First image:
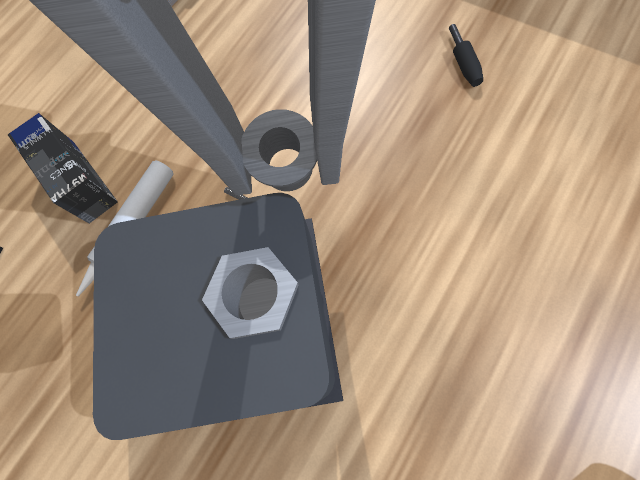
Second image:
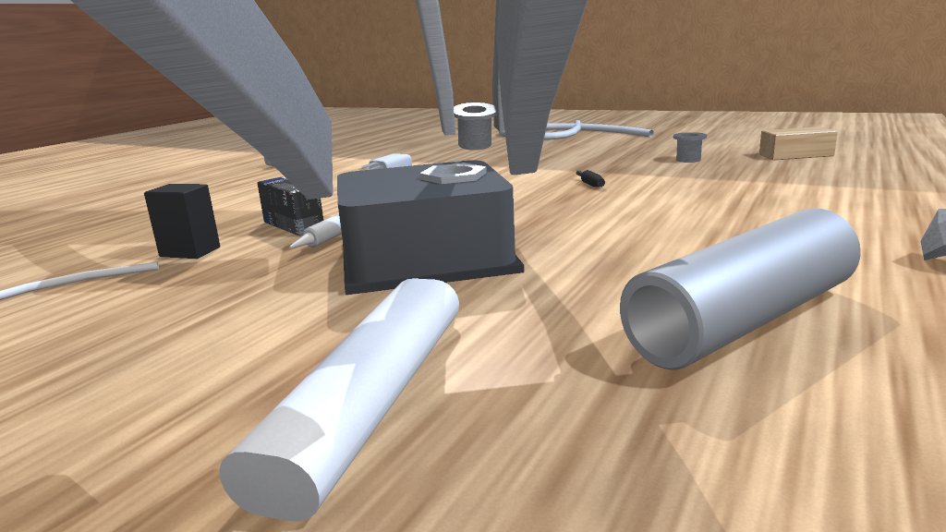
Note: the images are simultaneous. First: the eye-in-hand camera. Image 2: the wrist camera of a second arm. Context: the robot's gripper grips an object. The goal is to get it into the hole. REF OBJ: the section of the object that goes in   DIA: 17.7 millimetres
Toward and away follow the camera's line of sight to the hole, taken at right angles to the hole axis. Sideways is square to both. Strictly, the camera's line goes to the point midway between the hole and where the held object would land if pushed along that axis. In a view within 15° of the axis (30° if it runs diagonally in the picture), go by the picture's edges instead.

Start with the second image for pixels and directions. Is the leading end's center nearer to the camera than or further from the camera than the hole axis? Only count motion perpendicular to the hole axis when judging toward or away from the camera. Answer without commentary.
Further
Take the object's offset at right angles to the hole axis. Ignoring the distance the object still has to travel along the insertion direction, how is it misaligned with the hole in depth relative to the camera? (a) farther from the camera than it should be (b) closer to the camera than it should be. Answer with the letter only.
a
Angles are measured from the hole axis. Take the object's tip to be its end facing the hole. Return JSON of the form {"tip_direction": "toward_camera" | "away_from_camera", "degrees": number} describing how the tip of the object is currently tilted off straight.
{"tip_direction": "away_from_camera", "degrees": 10}
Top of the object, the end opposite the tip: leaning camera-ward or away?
Camera-ward
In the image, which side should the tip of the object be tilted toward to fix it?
Right
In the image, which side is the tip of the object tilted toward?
Left
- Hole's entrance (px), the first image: (249, 291)
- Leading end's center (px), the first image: (287, 166)
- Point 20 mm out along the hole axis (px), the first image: (232, 277)
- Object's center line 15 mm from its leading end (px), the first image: (281, 151)
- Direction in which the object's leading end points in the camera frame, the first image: [0.05, 0.13, 0.99]
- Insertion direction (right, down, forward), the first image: [0.08, 0.31, 0.95]
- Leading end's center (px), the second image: (475, 144)
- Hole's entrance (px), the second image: (453, 169)
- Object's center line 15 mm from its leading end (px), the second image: (474, 116)
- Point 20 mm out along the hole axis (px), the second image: (450, 126)
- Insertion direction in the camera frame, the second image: [0.06, 0.94, 0.35]
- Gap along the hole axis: 4.1 mm
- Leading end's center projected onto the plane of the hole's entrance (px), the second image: (475, 152)
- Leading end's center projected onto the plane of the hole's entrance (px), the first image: (289, 172)
